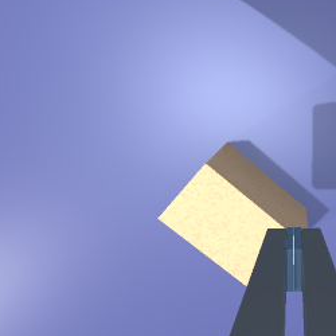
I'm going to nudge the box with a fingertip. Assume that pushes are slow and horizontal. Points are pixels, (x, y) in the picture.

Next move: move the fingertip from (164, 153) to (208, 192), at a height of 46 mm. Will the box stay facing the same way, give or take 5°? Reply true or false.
true
